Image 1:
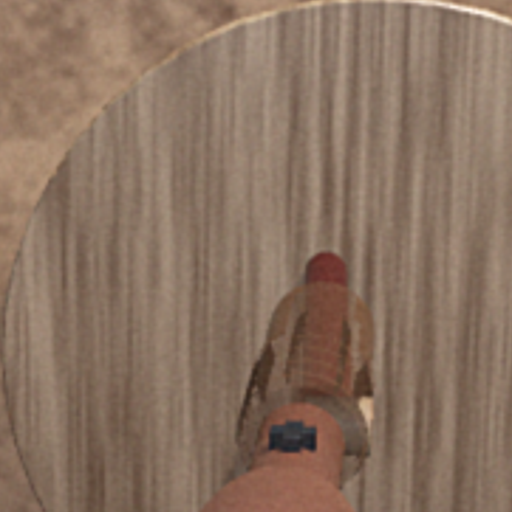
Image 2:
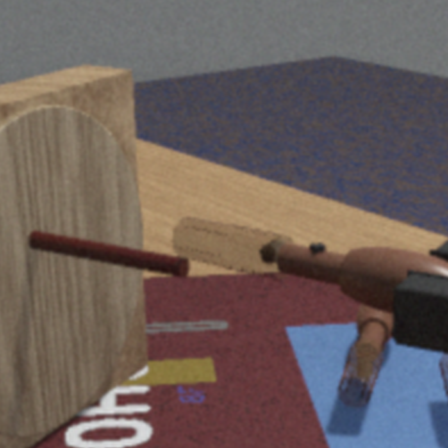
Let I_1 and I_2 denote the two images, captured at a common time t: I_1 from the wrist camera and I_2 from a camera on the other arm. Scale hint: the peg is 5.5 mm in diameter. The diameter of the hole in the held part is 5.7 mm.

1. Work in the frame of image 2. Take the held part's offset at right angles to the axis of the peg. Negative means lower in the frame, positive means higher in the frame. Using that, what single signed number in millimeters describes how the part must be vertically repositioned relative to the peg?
-8.0 mm
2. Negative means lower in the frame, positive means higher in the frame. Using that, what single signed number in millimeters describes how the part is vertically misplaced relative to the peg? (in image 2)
+8.0 mm
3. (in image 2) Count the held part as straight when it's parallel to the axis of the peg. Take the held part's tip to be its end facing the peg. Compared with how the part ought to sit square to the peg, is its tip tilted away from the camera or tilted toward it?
Away from the camera
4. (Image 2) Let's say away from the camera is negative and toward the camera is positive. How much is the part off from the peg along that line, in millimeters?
+4.1 mm
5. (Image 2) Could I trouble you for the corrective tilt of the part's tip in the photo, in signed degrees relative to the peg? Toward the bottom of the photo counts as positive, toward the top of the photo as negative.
+1.6°
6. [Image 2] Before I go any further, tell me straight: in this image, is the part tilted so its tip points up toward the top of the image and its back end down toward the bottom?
Yes
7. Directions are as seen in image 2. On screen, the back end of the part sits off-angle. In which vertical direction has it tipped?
Down
